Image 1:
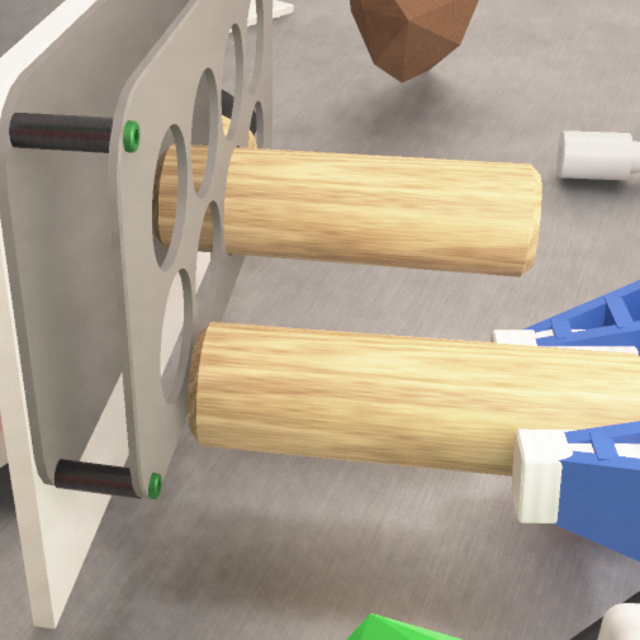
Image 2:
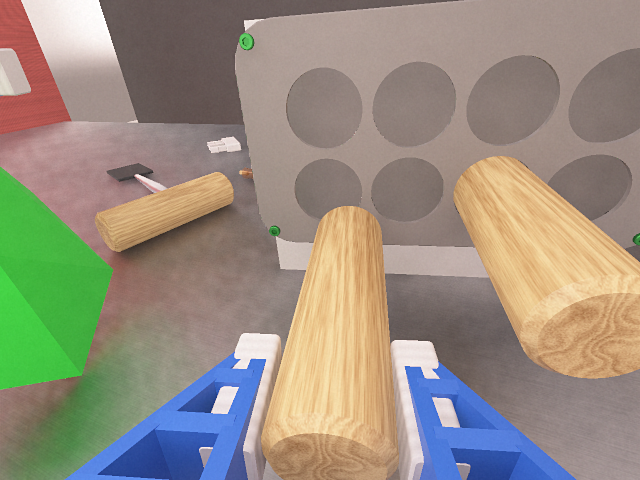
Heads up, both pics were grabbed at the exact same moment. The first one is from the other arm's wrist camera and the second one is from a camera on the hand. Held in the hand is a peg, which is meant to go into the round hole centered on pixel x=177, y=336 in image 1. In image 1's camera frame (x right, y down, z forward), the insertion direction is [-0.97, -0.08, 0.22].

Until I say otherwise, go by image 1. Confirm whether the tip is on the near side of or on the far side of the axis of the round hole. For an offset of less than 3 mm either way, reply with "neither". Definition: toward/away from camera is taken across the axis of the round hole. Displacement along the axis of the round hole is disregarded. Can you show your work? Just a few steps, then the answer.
Image 1: tip at [197, 382], round hole at [177, 336]
Image 2: tip at [349, 232], round hole at [327, 192]
Let g be the gap along the axis, d the offset away from image 1's camera, and s the offset downward in image 1
s ≈ 8.2 mm
In image 1 it looks 4.7 mm out along the axis: 0.98 g + 0.21 d = 4.7
In image 2 it looks 12.6 mm across the axis (right is positive): 0.97 d - 0.26 s = 12.6
Solving: g = 1.5 mm, d = 15.2 mm
Final answer: Far side
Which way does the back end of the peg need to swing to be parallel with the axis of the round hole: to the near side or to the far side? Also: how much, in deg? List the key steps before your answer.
If it were straight, the peg would be seen about 79° from end-on
It's seen about 80° from end-on
Its back end leans 80 - 79 = 1° to the far side, so its tip points to the near side
Final answer: Near side, 1°
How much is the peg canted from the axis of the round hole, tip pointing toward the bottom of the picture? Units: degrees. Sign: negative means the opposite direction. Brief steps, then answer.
Tip at [197, 382]
50 mm back along its center line: [466, 405]
If it were straight, that would be at [466, 411]
The difference has a component of 5.9 px toward the top of the picture
At about 5.51 px/mm, that's 5.9 / 5.51 = 1.1 mm
Its back end leans asin(1.1 / 50) = 1° that way, so its tip points toward the bottom of the picture
Final answer: 1
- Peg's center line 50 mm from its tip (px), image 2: [339, 331]
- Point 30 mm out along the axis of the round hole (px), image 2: [313, 232]
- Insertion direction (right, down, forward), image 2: [0.15, -0.50, 0.85]
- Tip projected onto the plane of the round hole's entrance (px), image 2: [349, 230]
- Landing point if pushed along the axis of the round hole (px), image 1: [189, 382]
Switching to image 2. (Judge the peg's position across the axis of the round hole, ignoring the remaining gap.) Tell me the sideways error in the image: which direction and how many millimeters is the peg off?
Right, 11.1 mm
